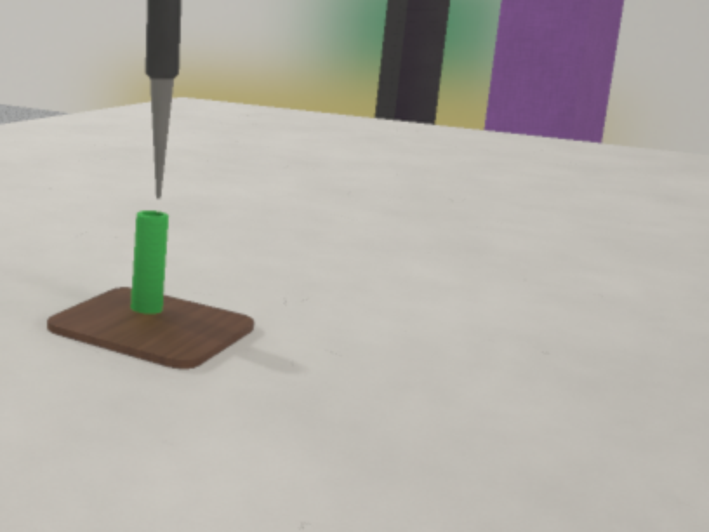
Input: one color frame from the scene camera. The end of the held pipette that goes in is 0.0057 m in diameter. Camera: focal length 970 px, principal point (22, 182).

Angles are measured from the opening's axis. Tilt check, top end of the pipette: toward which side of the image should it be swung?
Right

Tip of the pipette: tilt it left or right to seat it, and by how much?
Left by 2°

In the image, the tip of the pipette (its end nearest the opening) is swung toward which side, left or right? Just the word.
right

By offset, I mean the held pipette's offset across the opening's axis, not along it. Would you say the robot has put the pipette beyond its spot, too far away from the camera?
No
